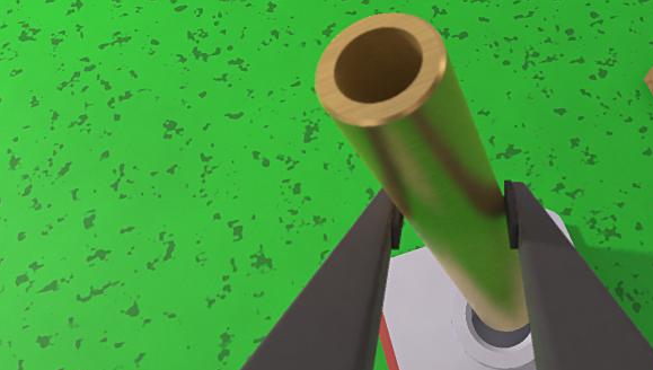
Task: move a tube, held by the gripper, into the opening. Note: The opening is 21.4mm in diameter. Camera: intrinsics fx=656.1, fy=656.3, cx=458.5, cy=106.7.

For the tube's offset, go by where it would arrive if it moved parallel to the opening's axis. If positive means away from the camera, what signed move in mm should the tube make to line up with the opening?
-0.9 mm
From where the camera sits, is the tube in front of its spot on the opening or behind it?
behind
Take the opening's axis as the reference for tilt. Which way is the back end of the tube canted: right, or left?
It's canted left.
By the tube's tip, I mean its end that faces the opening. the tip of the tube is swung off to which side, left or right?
right
